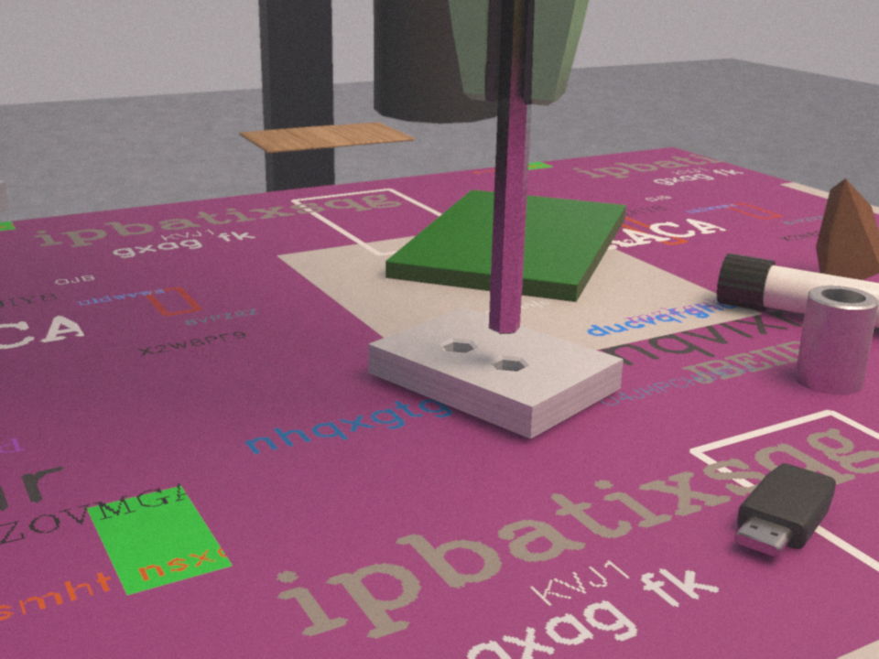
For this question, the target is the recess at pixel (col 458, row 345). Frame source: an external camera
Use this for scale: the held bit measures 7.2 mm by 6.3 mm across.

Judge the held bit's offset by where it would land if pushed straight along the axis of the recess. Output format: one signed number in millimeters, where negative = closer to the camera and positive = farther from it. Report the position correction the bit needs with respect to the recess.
9.3
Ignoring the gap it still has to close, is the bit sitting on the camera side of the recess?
Yes
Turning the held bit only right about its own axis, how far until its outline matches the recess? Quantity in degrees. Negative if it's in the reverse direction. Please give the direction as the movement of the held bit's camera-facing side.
-22
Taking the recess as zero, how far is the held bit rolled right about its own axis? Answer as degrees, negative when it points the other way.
22
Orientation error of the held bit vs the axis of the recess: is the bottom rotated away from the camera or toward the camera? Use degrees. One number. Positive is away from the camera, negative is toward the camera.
0
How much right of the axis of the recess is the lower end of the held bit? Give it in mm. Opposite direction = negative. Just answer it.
10.3
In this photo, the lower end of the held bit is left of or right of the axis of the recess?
Right
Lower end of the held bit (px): [504, 329]
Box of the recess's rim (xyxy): [443, 339, 474, 351]
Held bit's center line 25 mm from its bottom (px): [509, 221]
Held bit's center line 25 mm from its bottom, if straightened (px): [509, 221]
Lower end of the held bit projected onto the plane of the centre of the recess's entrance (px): [502, 363]
